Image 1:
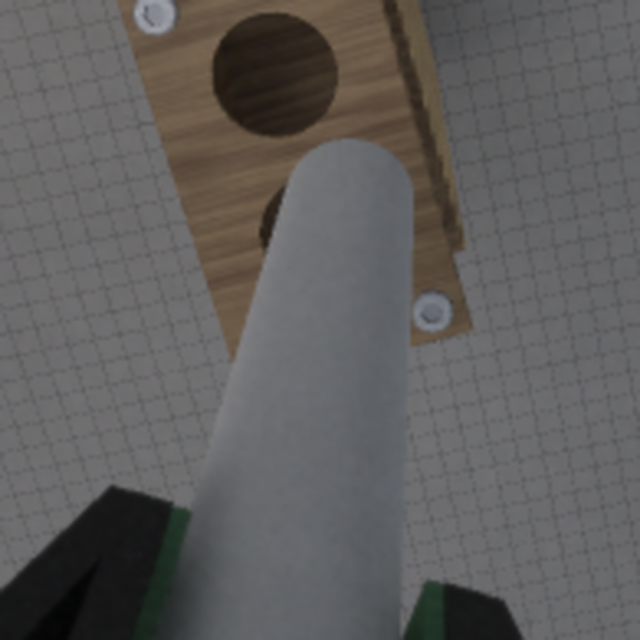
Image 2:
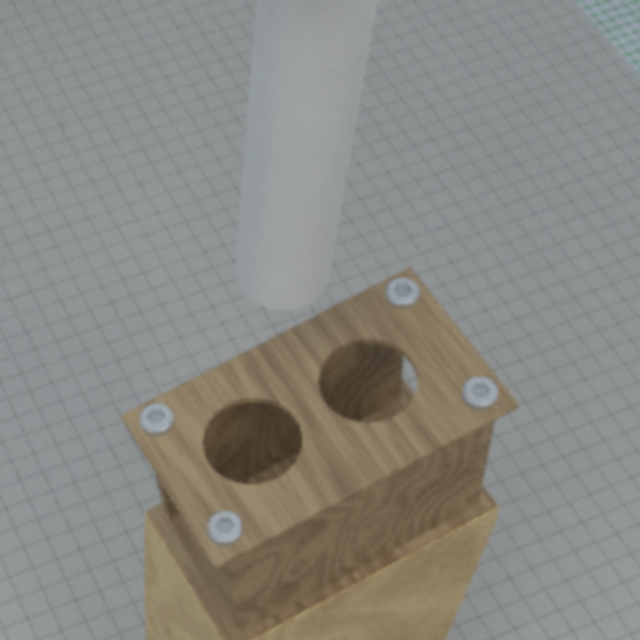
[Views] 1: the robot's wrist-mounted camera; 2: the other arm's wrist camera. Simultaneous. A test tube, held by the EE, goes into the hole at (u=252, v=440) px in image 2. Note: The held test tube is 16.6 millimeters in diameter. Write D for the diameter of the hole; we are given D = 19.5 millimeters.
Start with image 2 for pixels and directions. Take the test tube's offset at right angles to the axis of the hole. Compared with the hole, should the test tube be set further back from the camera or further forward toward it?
Further forward
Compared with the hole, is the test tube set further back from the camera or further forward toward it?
Further back
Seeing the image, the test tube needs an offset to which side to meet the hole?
The left
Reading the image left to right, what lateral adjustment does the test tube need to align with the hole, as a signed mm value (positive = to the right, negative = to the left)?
-7.8 mm
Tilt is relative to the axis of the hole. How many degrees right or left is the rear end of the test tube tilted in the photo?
7° right.
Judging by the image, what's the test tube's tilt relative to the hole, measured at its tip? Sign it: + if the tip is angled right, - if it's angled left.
-7°
